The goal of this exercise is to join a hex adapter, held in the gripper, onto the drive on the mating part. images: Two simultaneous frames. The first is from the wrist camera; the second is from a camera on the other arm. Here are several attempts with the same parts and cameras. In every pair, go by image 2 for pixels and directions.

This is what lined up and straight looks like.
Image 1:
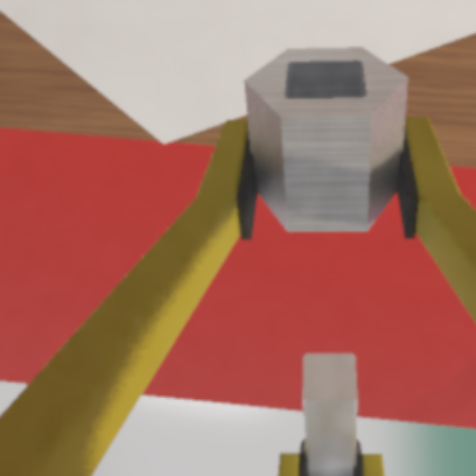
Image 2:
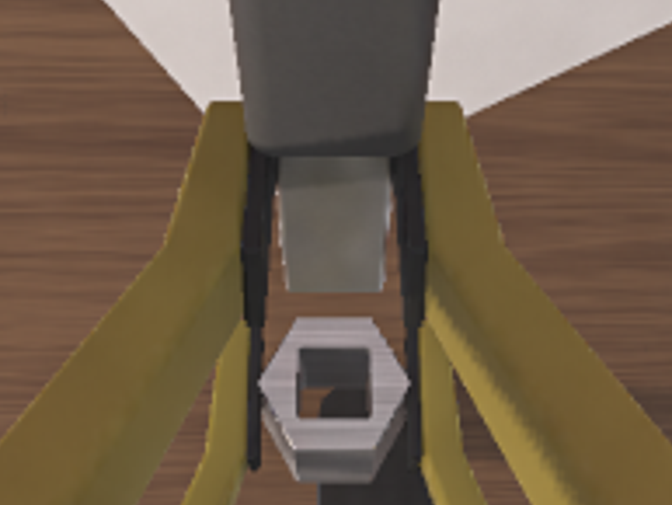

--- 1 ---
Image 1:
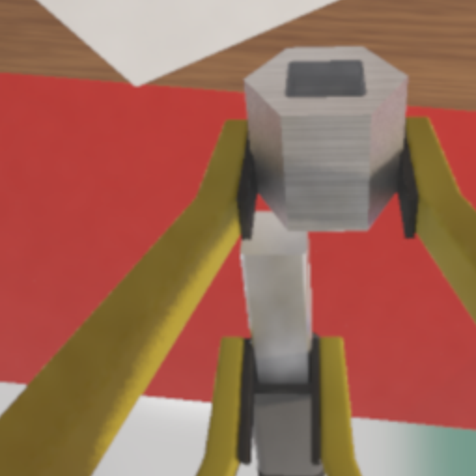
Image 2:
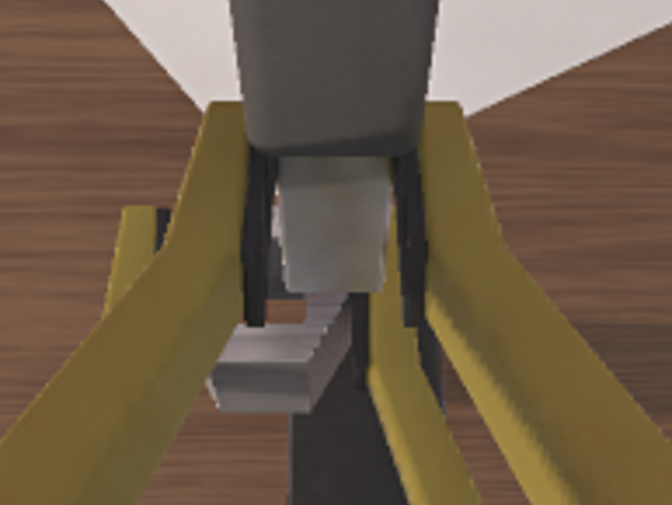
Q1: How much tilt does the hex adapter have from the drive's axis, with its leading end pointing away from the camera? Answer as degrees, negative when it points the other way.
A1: 0.0
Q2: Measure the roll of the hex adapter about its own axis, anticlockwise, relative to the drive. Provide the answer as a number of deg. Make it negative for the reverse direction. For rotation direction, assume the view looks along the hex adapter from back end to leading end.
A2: 0.0

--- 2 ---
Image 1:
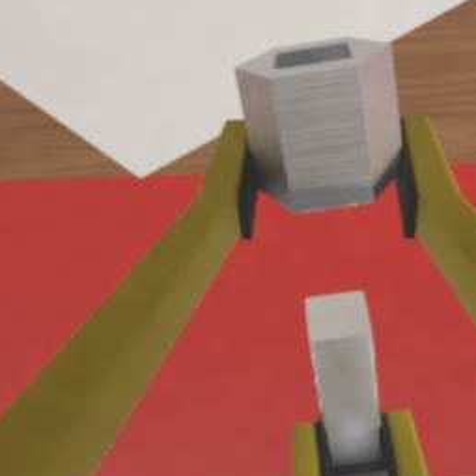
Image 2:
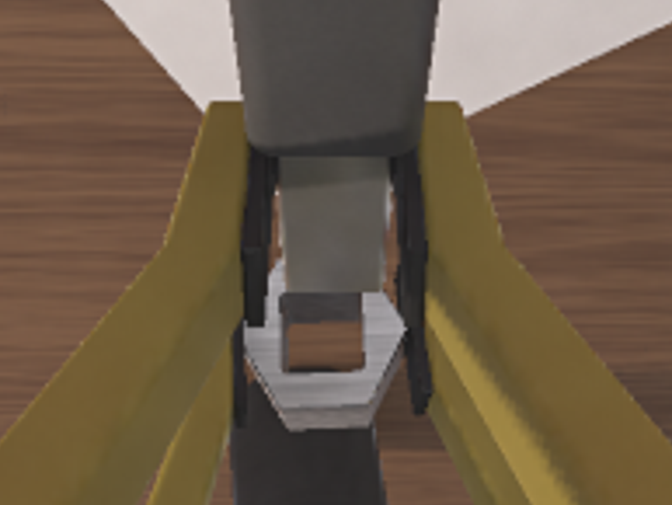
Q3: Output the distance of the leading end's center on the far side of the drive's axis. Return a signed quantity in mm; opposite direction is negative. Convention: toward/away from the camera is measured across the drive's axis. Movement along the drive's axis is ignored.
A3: 1
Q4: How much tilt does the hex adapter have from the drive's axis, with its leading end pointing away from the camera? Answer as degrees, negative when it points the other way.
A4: -8.1
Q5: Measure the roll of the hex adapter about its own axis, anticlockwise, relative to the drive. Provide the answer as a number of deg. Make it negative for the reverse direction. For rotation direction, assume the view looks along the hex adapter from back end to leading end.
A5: -2.1

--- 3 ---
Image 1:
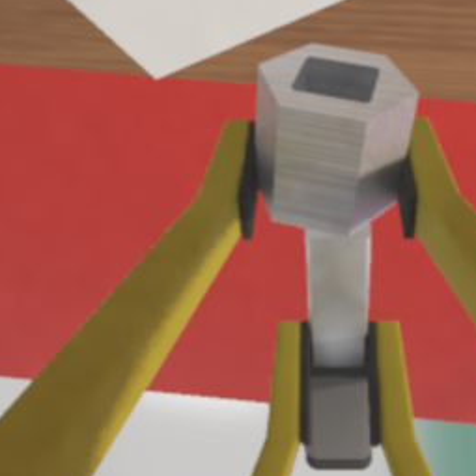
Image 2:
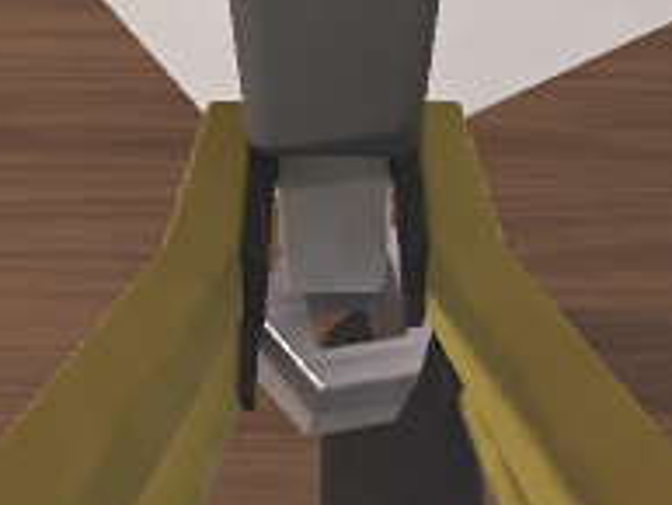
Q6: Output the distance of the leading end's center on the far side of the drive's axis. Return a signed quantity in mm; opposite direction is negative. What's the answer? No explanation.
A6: -3
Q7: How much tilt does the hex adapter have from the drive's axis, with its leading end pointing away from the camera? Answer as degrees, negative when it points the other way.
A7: -0.2
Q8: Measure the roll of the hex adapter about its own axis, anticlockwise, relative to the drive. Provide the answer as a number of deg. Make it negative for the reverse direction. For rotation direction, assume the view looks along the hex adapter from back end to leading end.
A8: -11.8

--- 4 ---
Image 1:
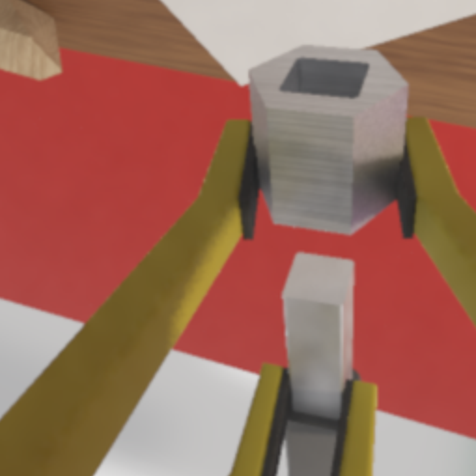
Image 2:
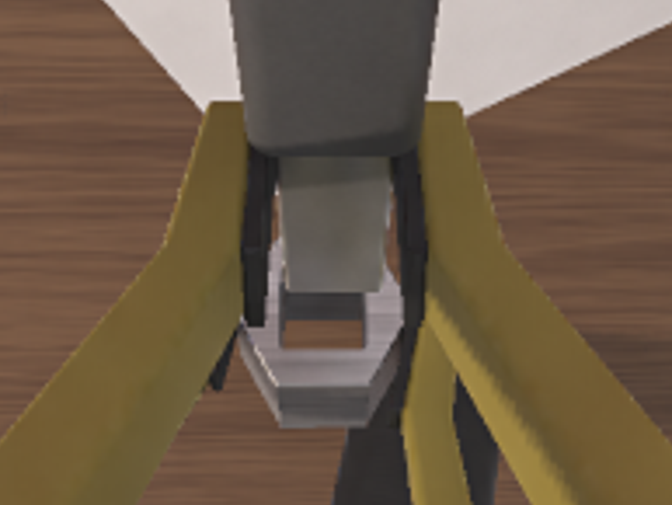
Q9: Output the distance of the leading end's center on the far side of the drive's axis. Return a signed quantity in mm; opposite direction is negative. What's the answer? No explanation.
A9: 1
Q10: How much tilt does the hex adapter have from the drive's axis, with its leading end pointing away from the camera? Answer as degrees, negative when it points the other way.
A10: -1.2
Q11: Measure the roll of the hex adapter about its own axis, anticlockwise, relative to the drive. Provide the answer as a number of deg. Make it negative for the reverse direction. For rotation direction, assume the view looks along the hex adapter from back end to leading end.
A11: -0.4

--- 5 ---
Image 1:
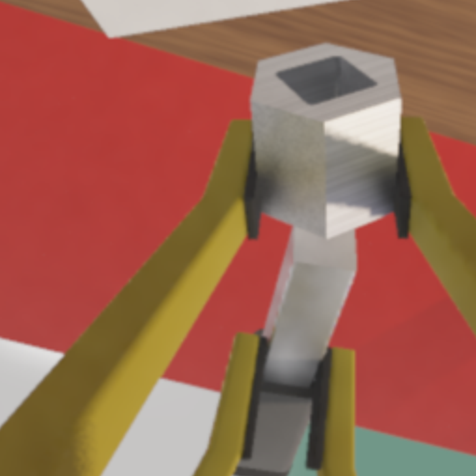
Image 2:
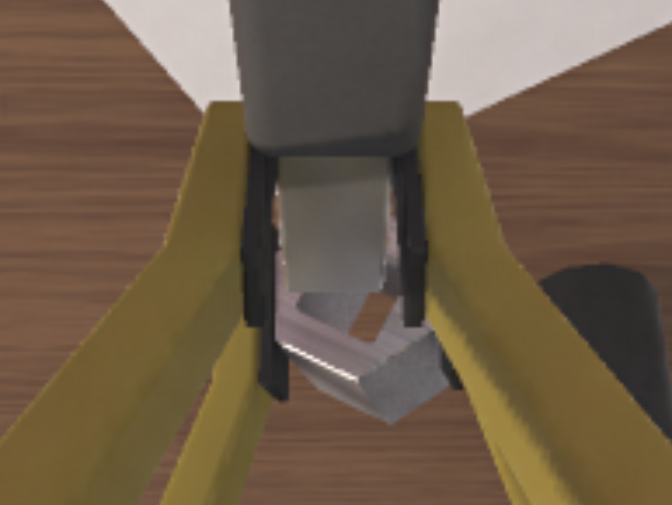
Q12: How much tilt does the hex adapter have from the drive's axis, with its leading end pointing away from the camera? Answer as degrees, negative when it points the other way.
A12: -1.4
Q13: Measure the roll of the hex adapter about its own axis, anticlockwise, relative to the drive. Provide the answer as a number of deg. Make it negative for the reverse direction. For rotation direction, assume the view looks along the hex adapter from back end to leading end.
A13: 29.4
